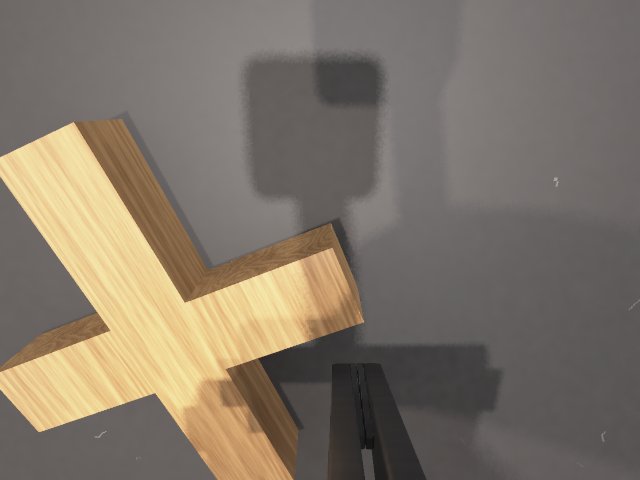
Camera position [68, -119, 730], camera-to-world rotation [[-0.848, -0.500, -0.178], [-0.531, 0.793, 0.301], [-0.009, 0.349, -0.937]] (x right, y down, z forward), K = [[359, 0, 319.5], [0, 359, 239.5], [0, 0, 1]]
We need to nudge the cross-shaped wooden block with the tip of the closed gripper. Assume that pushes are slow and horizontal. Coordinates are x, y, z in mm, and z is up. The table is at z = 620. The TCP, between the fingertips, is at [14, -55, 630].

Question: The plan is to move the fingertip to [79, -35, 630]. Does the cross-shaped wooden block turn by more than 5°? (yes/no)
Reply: no

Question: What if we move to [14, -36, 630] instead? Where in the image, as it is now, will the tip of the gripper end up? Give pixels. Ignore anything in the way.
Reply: [327, 403]

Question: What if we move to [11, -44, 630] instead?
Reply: [345, 392]

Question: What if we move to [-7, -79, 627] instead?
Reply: [446, 340]

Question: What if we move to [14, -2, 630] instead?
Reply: [279, 462]
